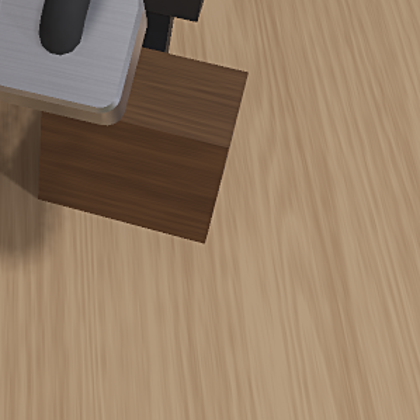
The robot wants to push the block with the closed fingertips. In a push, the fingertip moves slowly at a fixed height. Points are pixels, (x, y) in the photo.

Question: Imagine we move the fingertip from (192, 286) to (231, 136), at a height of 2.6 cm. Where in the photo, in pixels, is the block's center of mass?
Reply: (138, 138)

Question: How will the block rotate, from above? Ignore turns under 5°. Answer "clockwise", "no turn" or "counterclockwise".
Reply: counterclockwise
